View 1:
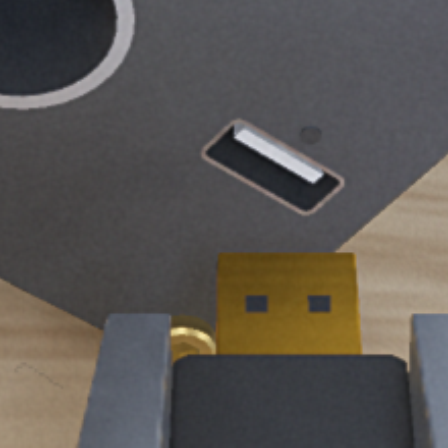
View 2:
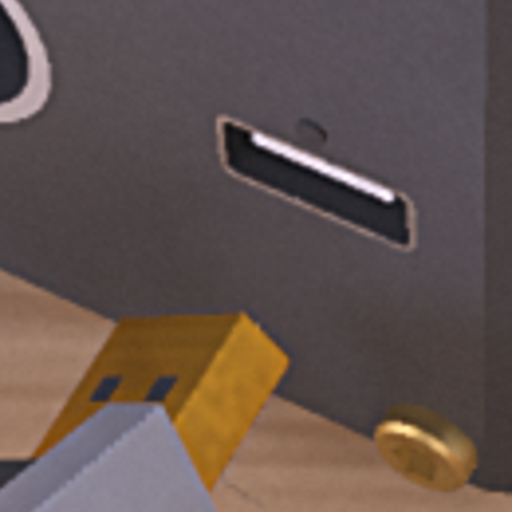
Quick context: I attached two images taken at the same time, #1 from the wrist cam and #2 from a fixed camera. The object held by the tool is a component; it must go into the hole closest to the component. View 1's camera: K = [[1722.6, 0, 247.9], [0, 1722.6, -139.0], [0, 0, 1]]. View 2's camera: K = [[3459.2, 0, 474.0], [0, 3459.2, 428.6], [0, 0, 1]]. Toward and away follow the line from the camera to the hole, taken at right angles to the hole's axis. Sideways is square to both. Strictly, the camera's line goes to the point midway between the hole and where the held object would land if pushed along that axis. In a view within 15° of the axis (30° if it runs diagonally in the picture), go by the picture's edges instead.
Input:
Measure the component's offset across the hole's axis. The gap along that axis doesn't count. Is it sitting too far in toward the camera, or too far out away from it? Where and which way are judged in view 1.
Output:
Too far in toward the camera
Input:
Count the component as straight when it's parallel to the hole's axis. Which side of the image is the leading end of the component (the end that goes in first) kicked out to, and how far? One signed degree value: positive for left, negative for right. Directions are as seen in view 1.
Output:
-2°
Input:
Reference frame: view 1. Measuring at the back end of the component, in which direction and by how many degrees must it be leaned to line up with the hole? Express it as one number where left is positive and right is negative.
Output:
-2°
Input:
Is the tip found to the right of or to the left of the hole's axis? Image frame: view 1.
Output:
right
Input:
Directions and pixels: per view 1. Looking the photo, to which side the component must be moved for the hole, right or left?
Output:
Left
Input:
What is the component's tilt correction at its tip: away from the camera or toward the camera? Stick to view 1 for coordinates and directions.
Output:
The tip needs 3° away from the camera.
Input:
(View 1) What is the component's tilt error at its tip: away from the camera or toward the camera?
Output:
The tip is off by 3° toward the camera.
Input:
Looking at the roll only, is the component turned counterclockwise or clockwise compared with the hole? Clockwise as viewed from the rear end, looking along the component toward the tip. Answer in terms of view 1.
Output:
counterclockwise
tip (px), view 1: [286, 267]
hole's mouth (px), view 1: [273, 167]
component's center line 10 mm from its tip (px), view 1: [288, 362]
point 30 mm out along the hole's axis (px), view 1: [288, 433]
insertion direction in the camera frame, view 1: [-0.03, -0.56, 0.83]
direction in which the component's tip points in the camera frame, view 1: [0.00, -0.60, 0.80]
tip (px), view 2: [206, 336]
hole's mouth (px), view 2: [316, 183]
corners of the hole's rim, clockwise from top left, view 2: [222, 117], [408, 198], [409, 248], [227, 168]
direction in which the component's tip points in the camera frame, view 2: [0.46, -0.79, 0.41]
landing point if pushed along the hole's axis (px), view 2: [315, 174]
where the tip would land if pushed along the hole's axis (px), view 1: [279, 162]
